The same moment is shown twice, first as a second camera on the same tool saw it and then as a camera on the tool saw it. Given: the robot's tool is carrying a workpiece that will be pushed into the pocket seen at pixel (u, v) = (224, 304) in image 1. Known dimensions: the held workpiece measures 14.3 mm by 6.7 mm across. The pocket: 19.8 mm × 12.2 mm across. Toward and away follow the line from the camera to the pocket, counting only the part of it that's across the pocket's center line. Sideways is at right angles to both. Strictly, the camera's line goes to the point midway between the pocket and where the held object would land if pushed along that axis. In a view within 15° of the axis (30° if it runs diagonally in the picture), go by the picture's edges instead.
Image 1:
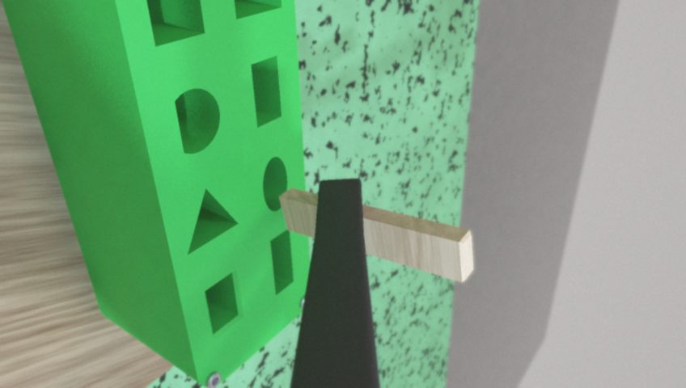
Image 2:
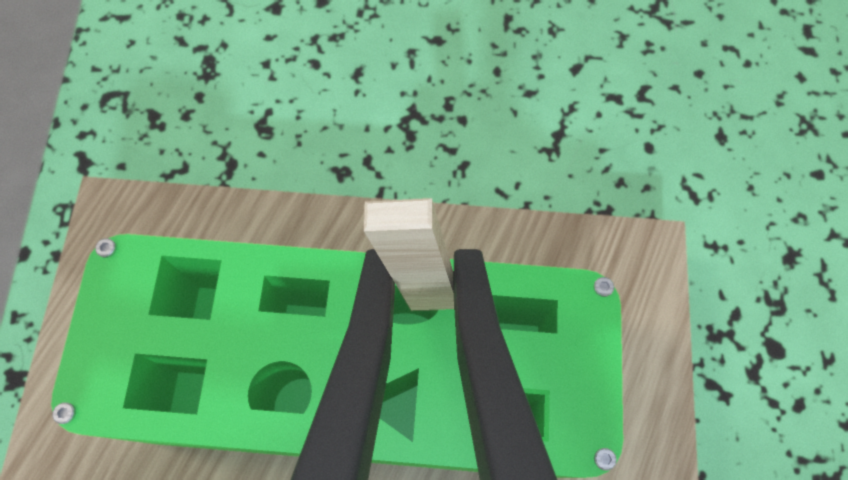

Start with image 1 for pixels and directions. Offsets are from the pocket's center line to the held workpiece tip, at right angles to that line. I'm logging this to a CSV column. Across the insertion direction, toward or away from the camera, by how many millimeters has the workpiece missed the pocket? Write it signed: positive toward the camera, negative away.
-3
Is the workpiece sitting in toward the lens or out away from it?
out
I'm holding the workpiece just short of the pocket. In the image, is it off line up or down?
up
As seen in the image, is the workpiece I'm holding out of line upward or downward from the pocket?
upward
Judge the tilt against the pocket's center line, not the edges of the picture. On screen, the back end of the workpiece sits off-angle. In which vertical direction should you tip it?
Down
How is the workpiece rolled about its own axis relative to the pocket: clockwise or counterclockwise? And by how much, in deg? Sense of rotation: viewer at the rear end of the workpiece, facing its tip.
4.7° counterclockwise
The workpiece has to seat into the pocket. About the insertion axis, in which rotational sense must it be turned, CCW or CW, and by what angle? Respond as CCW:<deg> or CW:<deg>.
CW:4.7
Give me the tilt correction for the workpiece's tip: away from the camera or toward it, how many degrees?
Toward the camera, 5.6°
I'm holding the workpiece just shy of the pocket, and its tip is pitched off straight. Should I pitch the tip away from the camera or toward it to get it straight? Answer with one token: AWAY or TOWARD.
TOWARD
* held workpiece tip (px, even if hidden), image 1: (287, 208)
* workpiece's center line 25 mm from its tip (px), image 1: (342, 223)
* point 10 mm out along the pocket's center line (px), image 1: (245, 316)
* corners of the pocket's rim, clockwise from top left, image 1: (207, 292), (234, 273), (240, 316), (215, 336)
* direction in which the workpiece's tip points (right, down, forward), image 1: [-0.79, -0.18, 0.59]
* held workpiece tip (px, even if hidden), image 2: (435, 299)
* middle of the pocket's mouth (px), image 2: (511, 412)
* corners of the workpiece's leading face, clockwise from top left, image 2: (414, 292), (455, 290), (455, 306), (414, 308)
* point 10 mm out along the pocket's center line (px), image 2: (515, 409)
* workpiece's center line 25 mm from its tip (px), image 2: (424, 276)
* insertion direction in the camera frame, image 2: [0.00, 0.33, 0.94]
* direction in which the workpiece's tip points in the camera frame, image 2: [0.13, 0.34, 0.93]
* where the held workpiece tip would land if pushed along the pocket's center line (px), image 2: (434, 302)
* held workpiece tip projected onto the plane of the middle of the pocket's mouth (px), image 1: (280, 205)
